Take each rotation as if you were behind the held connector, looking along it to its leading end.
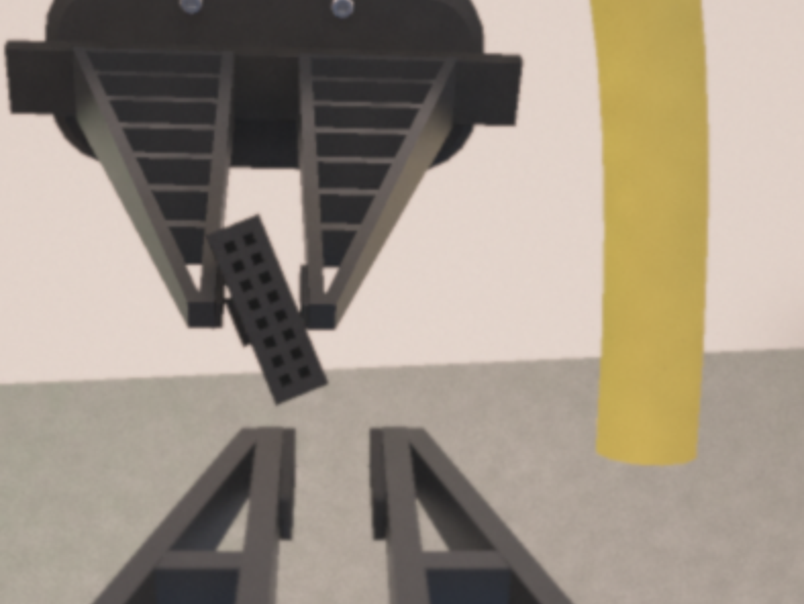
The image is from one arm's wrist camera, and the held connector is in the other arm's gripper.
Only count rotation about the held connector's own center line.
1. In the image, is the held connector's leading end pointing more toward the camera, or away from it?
toward
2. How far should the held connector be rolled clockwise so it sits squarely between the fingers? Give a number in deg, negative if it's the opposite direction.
-23
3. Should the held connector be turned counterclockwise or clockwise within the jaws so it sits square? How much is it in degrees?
counterclockwise, 23°
